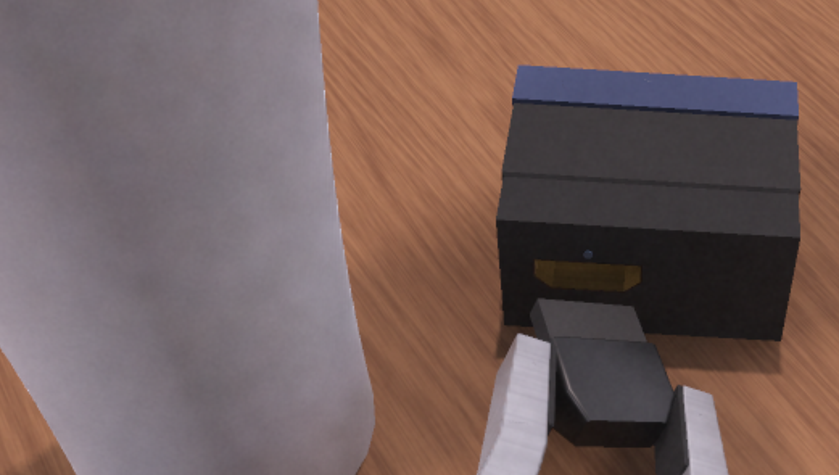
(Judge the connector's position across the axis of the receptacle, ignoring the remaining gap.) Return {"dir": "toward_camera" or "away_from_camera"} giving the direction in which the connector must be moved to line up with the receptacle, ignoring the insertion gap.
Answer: {"dir": "away_from_camera"}

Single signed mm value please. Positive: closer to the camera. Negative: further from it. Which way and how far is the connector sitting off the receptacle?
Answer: 1.5

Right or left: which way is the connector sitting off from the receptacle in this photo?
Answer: left

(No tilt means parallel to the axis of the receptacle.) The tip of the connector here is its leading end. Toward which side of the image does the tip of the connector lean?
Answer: Left

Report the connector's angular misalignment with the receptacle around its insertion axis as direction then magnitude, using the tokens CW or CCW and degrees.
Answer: CW 23
